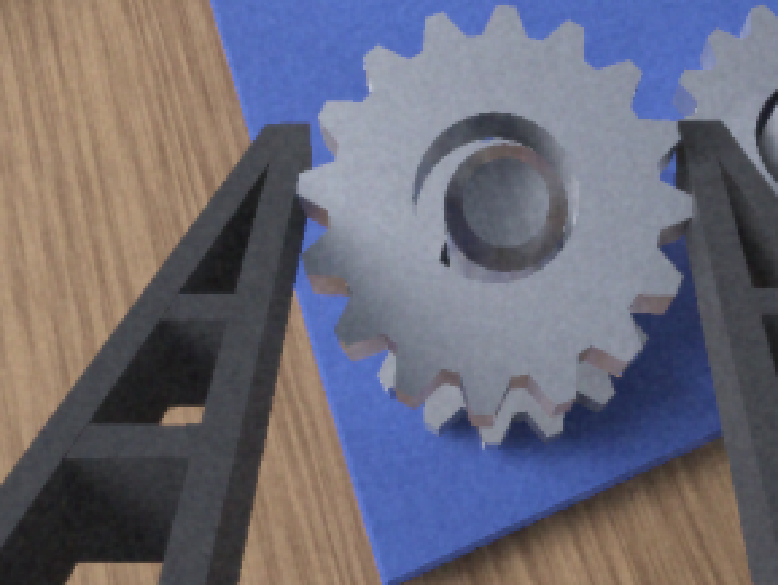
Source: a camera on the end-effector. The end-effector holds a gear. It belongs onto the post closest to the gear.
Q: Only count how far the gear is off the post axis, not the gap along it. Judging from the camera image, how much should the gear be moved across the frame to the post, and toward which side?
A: 1.2 mm toward the right

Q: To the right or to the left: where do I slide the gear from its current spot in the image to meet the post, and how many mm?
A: To the right, 1.2 mm

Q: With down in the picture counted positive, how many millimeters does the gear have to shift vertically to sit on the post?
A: -1.8 mm
